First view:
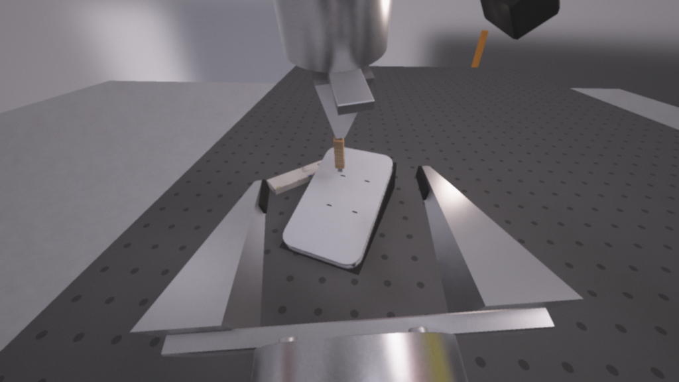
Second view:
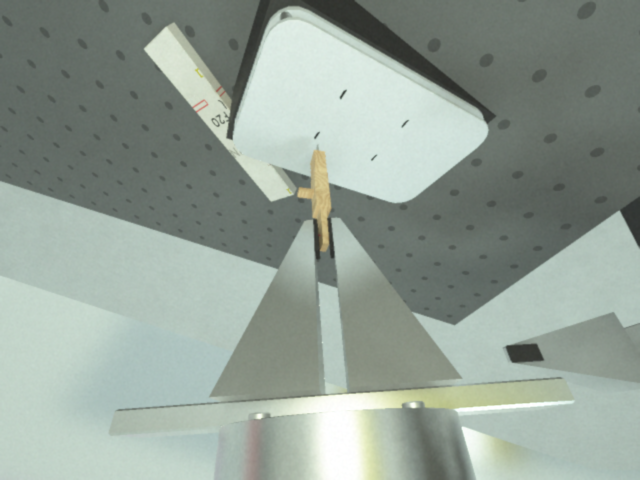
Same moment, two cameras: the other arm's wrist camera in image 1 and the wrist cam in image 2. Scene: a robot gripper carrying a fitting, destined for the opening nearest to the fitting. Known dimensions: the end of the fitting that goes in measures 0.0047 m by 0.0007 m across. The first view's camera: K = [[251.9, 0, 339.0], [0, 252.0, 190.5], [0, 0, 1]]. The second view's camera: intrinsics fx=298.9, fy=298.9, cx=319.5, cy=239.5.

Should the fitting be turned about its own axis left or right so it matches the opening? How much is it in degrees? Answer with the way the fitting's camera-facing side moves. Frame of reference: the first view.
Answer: Unclear from this view: probably between 22° left and 10° right. I'd look again from closer, or from another side.

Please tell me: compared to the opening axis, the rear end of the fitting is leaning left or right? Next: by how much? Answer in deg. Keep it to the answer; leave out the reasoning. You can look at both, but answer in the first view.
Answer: Right, 5°

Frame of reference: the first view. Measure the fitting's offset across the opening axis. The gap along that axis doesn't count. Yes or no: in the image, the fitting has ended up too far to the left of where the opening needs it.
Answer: Yes
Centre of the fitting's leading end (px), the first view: [340, 171]
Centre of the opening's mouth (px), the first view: [342, 175]
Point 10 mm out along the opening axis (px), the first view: [341, 169]
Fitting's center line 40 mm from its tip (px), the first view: [338, 141]
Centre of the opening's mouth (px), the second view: [316, 135]
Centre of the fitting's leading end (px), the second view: [316, 147]
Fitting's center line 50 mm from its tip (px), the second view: [322, 226]
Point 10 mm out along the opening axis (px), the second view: [317, 149]
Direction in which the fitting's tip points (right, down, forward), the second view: [-0.06, -0.82, 0.57]
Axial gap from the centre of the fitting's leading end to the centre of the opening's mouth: 6.6 mm
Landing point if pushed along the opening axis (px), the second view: [316, 138]
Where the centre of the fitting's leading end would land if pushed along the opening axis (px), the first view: [341, 175]
